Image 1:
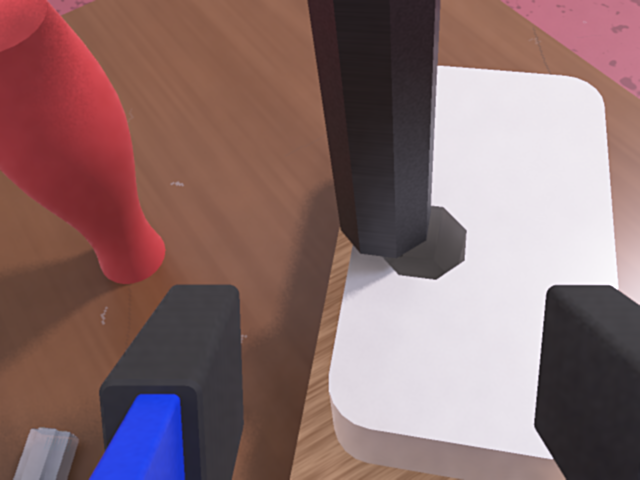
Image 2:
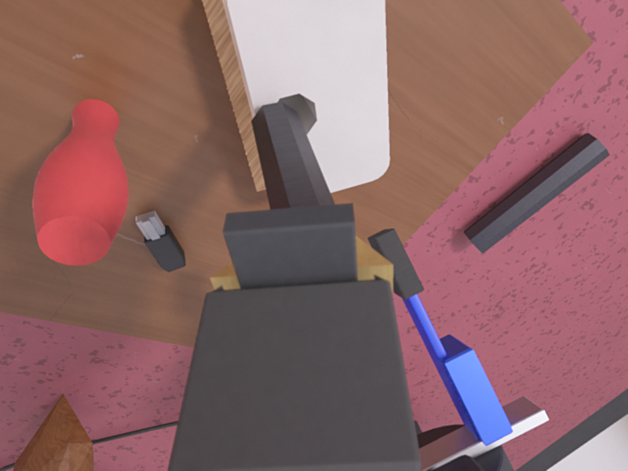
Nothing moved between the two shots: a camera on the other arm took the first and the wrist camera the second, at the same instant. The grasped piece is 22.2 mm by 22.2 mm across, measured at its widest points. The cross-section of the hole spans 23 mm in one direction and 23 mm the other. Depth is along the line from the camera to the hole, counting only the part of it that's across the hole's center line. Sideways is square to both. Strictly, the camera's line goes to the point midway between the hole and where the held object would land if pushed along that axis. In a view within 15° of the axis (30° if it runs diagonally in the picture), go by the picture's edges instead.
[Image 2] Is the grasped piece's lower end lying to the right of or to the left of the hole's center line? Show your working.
Tip at (275, 125), hole at (293, 117)
Gap along the axis ≈ 5.0 mm
Pushed straight in, it lands at (273, 120)
Its miss has a component of 19.1 px left
Scale that way ≈ 2.06 px/mm
Offset = 19.1 / 2.06 = 9.3 mm
Answer: Left
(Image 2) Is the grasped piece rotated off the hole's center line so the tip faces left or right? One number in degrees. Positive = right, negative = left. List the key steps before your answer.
Tip at (275, 125)
50 mm back along its center line: (293, 180)
If it were straight, that would be at (301, 183)
The difference has a component of 6.7 px left
At about 2.54 px/mm, that's 6.7 / 2.54 = 2.6 mm
Its tail end leans asin(2.6 / 50) = 3° that way, so its tip points right
Answer: 3
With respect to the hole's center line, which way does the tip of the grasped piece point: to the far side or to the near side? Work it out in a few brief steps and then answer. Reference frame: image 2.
Tip at (275, 125)
50 mm back along its center line: (293, 180)
If it were straight, that would be at (301, 183)
The difference has a component of 6.2 px to the near side
At about 2.05 px/mm, that's 6.2 / 2.05 = 3.0 mm
Its tail end leans asin(3.0 / 50) = 3° that way, so its tip points to the far side
Answer: Far side
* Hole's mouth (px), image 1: (421, 239)
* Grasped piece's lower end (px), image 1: (385, 221)
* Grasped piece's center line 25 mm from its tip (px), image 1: (382, 154)
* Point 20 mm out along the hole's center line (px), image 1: (428, 194)
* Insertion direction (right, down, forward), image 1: [0.06, 0.54, 0.84]
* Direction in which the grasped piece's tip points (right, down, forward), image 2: [-0.20, -0.62, 0.76]
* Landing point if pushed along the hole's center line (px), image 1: (385, 231)
